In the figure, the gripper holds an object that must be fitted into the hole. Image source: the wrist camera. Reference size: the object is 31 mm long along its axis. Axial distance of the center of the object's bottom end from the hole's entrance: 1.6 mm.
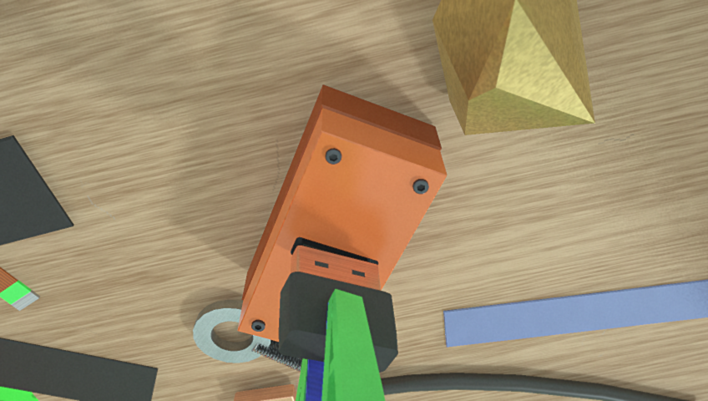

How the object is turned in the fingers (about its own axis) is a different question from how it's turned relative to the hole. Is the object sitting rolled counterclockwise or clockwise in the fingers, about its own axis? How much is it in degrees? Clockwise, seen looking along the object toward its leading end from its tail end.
0°

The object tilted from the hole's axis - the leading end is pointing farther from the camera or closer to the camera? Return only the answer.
Closer

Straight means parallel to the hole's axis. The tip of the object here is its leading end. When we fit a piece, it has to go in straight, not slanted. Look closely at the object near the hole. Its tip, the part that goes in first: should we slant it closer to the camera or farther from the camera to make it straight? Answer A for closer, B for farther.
B

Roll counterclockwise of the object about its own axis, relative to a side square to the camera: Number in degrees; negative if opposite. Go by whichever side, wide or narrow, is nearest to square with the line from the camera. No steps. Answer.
-24

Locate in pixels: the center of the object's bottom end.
(335,261)

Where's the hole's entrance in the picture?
(334,257)

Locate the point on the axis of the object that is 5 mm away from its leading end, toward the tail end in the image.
(335,274)

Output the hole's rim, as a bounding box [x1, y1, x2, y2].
[289, 235, 379, 278]

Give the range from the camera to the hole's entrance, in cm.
17.8 cm

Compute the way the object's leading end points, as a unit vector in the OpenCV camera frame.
[-0.06, -0.67, 0.74]

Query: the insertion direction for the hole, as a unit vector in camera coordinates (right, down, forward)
[-0.02, -0.55, 0.83]

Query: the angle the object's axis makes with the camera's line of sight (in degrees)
48°

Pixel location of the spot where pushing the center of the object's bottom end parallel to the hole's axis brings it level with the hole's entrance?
(335,258)

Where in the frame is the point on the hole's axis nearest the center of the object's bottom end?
(334,261)
